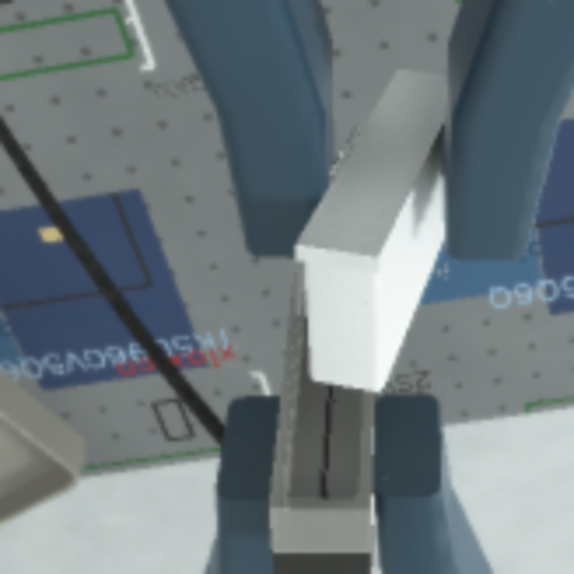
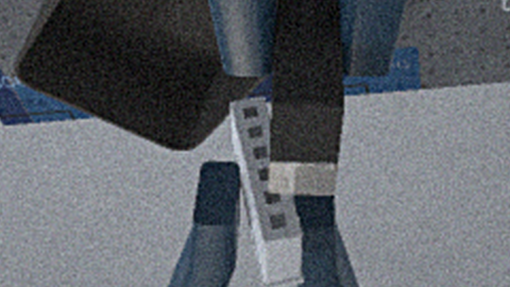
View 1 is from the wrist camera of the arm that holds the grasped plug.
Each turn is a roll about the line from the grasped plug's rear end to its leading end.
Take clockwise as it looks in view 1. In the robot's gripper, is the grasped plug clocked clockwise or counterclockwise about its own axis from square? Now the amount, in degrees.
clockwise, 15°
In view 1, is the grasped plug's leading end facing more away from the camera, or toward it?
away
